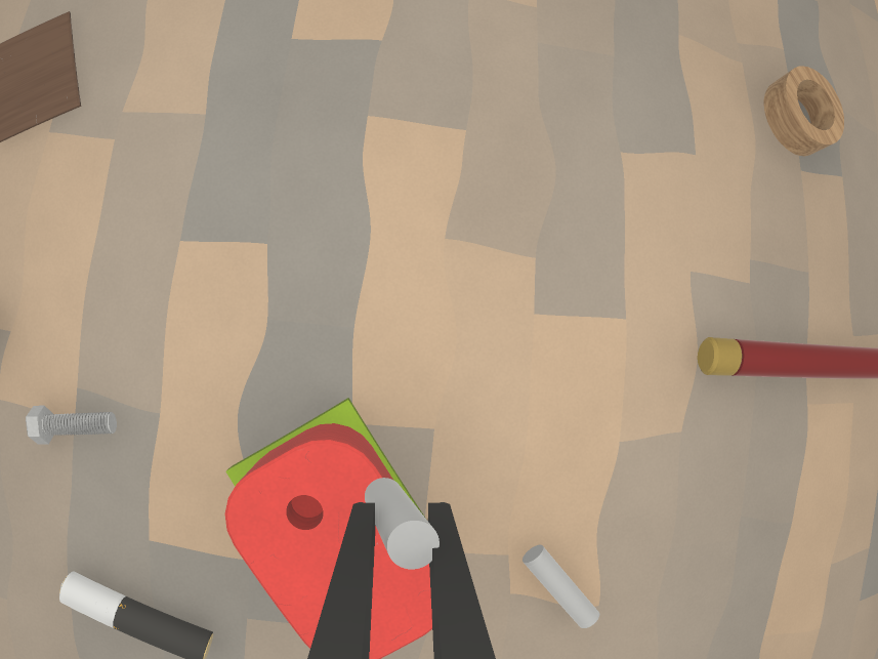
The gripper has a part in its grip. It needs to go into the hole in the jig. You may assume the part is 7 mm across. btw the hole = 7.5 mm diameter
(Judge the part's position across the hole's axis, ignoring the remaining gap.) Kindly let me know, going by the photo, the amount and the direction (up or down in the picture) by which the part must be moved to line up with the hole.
Down, 6.6 mm
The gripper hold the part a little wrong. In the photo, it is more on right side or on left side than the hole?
Right side
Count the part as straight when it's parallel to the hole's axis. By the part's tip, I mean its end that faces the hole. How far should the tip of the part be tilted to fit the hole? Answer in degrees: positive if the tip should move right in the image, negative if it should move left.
+5°
